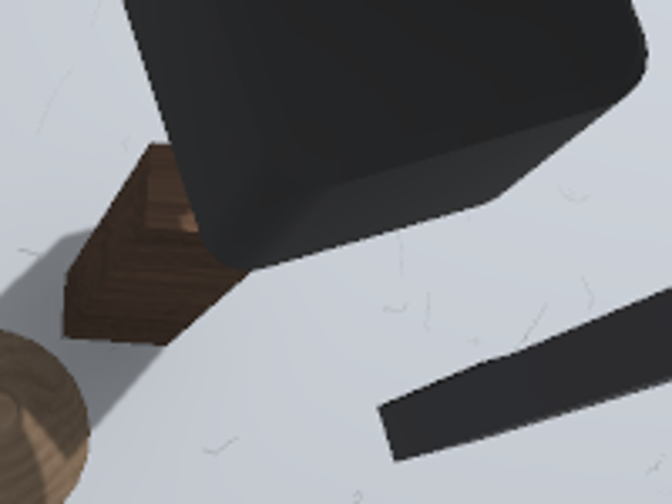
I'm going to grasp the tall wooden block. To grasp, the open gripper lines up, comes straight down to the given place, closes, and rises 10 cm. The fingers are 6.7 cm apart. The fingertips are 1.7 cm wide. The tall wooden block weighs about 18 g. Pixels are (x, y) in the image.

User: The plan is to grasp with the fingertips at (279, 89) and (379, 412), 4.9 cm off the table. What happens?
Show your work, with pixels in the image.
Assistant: Way in: clear.
Between the pads: nothing. They close 0.6 cm to the side of it.
Answer: The fingers miss it, and close on air.
